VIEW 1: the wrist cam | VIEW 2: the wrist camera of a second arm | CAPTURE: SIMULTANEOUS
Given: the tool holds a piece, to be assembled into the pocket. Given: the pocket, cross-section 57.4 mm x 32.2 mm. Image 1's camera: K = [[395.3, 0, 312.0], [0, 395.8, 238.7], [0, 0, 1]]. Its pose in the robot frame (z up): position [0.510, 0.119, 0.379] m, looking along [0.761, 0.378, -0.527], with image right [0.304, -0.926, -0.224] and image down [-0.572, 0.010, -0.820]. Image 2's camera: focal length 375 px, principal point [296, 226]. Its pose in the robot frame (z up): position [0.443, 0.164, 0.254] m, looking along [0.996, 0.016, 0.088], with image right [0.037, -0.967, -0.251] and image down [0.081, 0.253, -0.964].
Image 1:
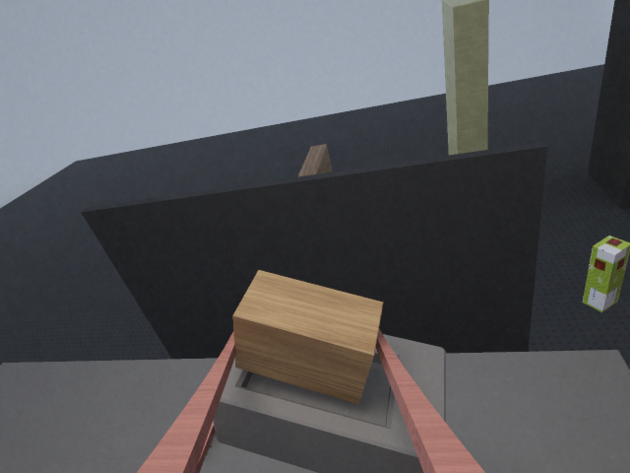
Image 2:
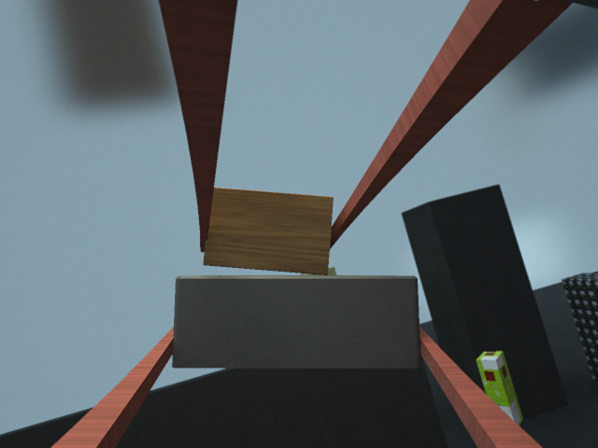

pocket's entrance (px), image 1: [321, 368]
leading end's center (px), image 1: [304, 359]
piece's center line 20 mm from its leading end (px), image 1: [308, 328]
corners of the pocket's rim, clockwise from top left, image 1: [269, 325], [395, 354], [386, 423], [240, 384]
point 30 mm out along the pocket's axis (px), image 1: [324, 316]
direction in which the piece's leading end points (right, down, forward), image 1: [-0.09, 0.78, 0.62]
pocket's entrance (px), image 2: [284, 275]
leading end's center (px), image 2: [267, 269]
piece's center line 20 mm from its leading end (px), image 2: [271, 223]
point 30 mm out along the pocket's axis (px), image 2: [284, 206]
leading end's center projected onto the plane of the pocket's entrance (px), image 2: [267, 275]
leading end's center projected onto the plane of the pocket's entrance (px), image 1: [304, 364]
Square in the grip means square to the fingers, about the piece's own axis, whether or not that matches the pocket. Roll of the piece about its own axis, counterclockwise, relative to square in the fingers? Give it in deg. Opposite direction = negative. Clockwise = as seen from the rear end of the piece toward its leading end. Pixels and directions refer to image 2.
-16.5
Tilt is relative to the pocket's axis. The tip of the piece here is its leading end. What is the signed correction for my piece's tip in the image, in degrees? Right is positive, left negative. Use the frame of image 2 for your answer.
4.5°
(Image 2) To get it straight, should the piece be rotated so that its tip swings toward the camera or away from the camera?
Toward the camera
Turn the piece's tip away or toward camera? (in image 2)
toward
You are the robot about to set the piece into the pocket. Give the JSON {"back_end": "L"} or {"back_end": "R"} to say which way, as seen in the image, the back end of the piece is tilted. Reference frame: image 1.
{"back_end": "R"}
